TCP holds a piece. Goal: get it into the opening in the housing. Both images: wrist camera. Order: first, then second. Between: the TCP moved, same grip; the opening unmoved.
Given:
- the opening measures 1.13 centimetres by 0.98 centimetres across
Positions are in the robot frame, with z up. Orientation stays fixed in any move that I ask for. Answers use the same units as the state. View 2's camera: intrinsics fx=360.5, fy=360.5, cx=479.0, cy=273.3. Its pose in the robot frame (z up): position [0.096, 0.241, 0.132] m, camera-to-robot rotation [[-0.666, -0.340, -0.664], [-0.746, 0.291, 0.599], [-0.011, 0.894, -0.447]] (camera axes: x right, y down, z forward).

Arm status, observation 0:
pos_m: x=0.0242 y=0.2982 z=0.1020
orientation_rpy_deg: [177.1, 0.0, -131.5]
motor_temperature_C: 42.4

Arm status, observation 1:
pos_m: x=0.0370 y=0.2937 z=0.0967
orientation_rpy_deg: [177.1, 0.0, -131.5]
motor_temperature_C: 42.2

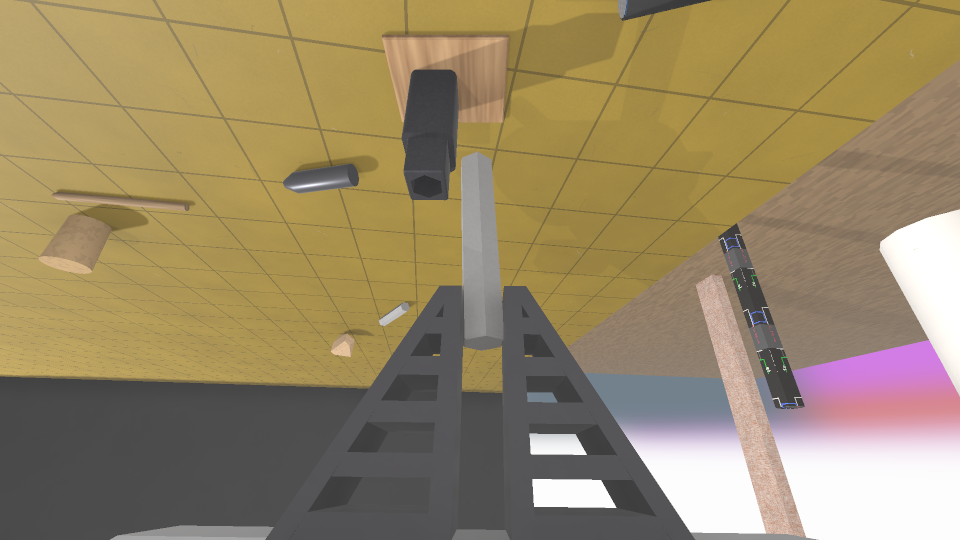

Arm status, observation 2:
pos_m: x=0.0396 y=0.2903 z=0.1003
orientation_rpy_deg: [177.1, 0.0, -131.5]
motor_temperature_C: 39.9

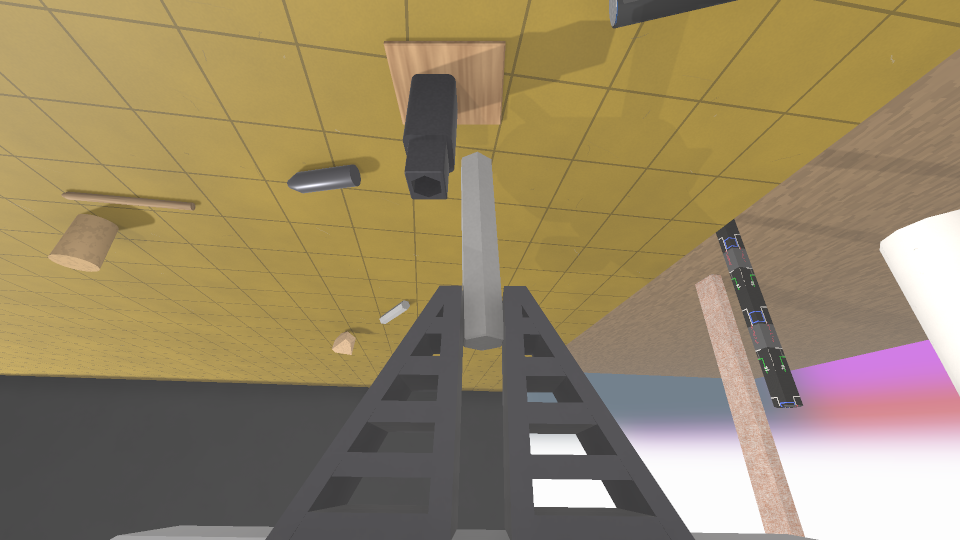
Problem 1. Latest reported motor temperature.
39.9 C

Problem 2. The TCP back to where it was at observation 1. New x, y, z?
x=0.0370 y=0.2937 z=0.0967
